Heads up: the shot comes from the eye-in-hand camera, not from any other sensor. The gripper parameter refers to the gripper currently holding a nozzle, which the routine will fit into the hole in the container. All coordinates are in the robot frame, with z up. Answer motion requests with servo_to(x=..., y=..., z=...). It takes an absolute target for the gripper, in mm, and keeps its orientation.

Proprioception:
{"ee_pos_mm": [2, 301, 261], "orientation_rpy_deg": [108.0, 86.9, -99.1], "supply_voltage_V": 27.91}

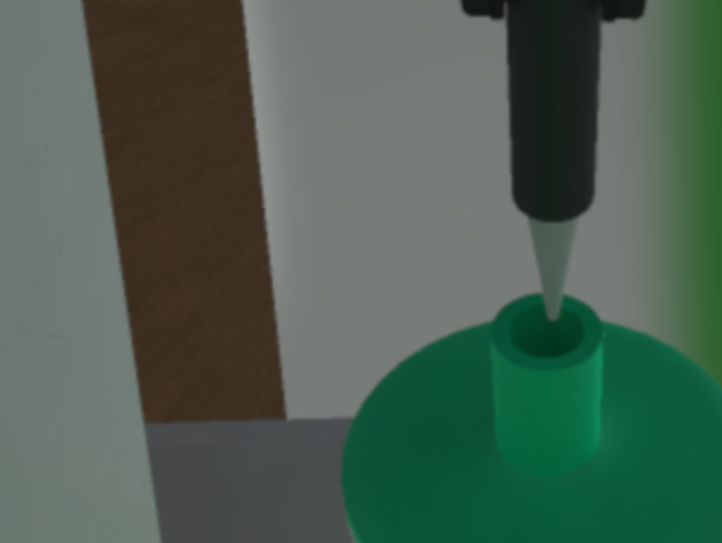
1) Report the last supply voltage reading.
27.91 V
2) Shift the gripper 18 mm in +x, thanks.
servo_to(x=20, y=301, z=261)
